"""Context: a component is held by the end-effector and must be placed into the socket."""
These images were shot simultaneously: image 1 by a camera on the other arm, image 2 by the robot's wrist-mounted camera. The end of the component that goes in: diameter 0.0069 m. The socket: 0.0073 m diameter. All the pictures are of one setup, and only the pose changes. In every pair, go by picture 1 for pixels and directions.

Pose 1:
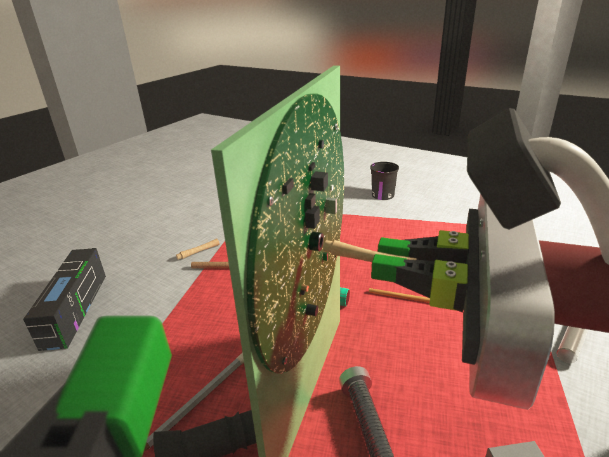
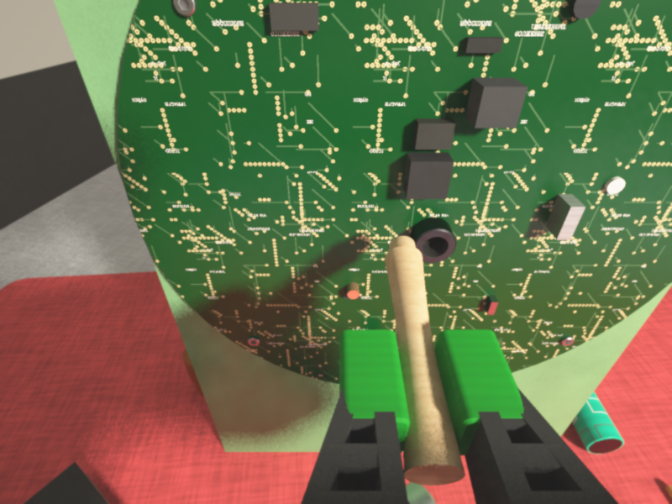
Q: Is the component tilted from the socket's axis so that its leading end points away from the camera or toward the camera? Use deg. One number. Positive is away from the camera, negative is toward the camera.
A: 0

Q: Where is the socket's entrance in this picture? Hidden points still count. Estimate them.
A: x=321, y=242

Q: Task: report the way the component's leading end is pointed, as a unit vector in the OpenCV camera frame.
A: [-0.94, -0.21, 0.29]

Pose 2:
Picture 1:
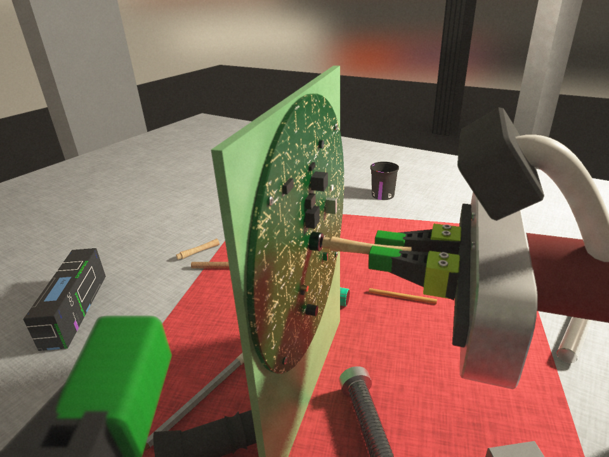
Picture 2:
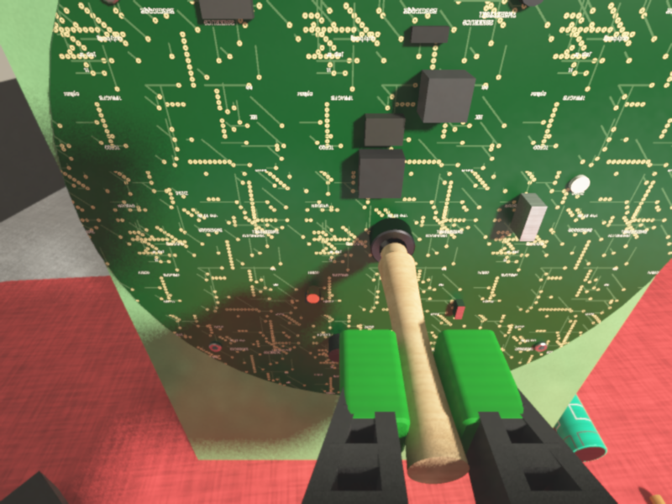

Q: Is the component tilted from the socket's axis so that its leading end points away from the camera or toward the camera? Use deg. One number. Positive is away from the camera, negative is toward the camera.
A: 0

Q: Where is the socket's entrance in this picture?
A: x=321, y=242

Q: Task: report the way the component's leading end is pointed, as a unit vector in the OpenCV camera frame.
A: [-0.95, -0.13, 0.29]

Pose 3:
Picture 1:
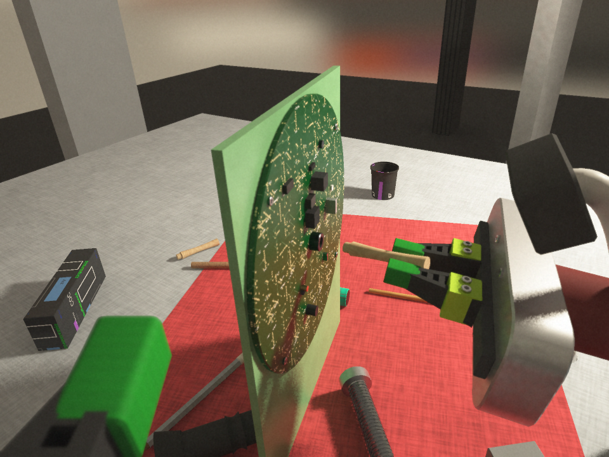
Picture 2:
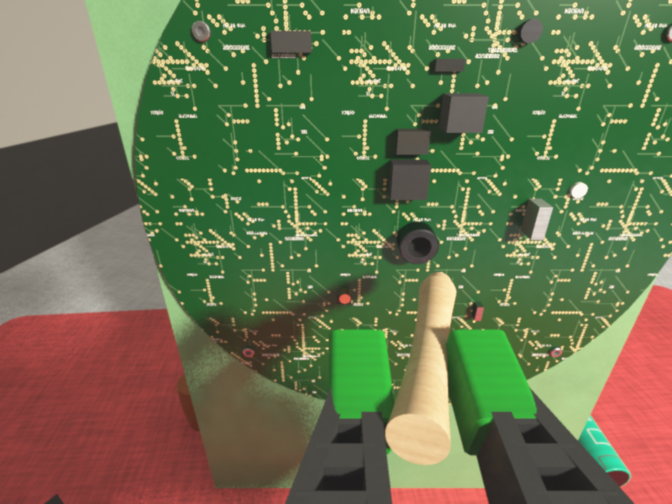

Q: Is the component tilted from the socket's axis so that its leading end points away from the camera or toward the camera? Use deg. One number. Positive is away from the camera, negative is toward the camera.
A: 19

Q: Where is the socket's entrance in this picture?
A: x=321, y=242

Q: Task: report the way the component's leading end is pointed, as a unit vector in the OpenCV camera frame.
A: [-0.80, -0.16, 0.58]

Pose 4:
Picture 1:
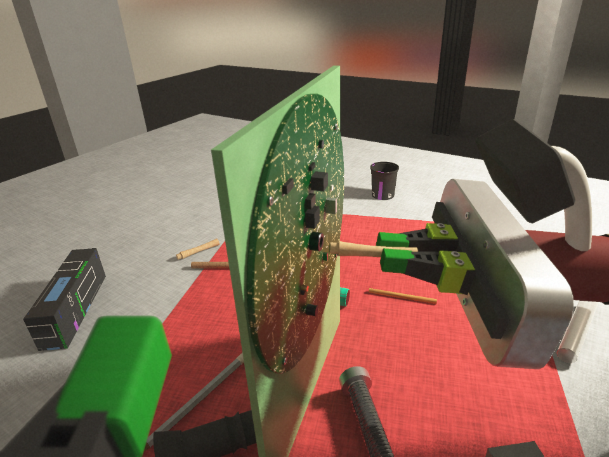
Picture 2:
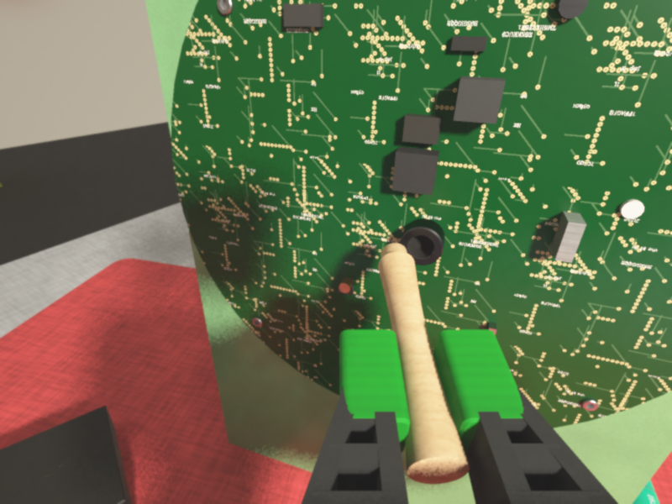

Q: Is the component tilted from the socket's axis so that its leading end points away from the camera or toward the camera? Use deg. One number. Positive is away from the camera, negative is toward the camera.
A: -20

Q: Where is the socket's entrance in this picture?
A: x=321, y=242

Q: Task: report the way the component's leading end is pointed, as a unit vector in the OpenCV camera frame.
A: [-1.00, -0.08, -0.05]

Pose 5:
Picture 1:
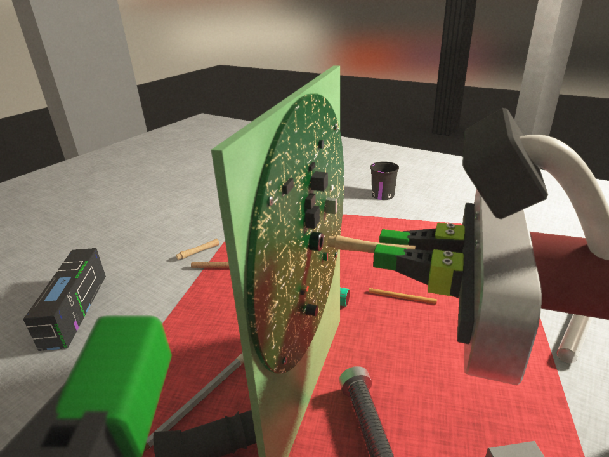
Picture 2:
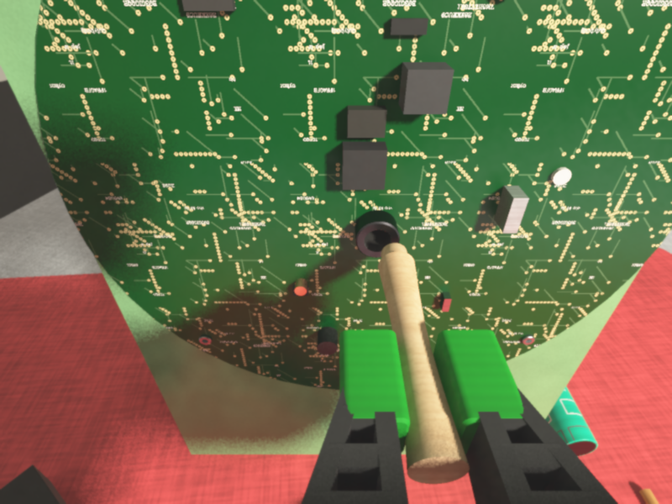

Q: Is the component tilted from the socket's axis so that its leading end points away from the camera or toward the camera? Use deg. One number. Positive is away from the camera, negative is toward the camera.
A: 0

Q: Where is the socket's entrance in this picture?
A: x=321, y=242

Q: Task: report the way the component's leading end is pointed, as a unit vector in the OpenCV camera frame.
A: [-0.95, -0.13, 0.29]

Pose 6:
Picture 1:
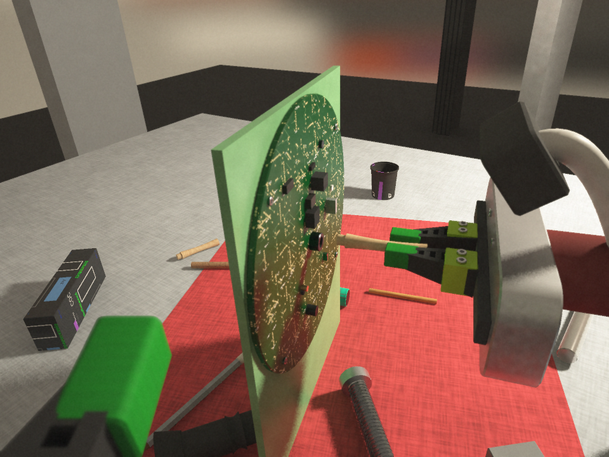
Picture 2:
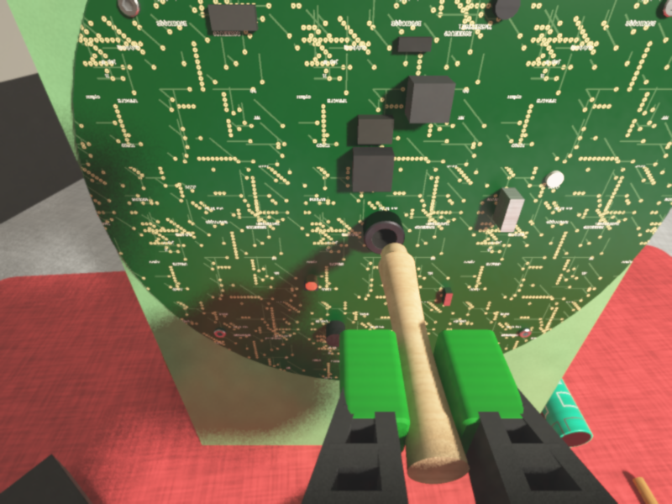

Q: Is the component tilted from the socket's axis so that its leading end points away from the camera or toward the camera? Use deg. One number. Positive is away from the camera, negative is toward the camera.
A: 0

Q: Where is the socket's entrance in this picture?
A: x=321, y=242

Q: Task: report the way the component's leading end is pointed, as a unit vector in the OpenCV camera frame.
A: [-0.95, -0.13, 0.29]
